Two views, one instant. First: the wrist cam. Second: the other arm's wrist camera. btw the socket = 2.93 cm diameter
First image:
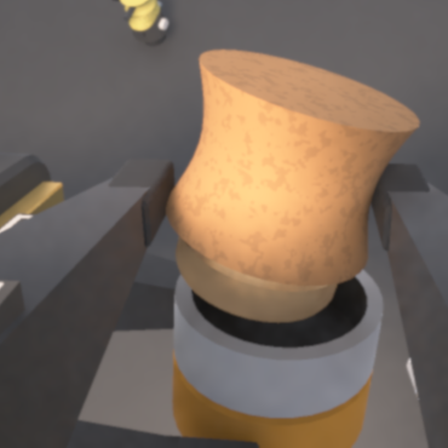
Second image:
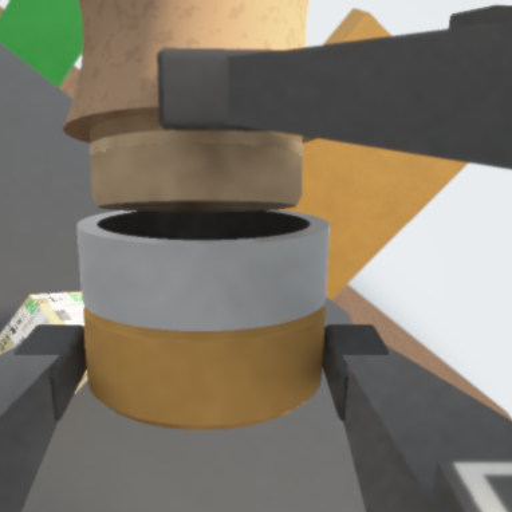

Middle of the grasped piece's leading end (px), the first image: (254, 271)
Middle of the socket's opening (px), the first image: (280, 289)
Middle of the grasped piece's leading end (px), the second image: (198, 207)
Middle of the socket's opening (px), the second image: (204, 221)
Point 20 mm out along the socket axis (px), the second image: (203, 66)
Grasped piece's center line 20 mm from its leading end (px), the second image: (195, 47)
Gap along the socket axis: 2.5 mm
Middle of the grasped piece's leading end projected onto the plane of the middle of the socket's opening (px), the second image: (198, 226)
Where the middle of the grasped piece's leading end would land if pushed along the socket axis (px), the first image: (253, 284)
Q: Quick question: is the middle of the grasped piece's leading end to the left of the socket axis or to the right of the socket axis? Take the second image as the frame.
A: Left
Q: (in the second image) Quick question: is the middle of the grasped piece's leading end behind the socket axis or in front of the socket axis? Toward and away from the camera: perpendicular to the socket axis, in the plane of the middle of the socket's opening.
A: In front
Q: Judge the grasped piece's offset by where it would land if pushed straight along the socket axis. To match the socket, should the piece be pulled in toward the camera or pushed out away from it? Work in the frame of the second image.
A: Pushed out
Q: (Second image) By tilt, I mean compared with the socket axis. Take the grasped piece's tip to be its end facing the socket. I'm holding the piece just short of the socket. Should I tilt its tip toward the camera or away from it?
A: Away from the camera.
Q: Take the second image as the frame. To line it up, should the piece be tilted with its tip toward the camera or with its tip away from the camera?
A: Tilt it 11° with its tip away from the camera.
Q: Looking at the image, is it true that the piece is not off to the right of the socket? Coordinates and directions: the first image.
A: Yes
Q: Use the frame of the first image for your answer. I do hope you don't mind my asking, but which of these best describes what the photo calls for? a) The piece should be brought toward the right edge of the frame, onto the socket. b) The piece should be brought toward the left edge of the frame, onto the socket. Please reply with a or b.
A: a
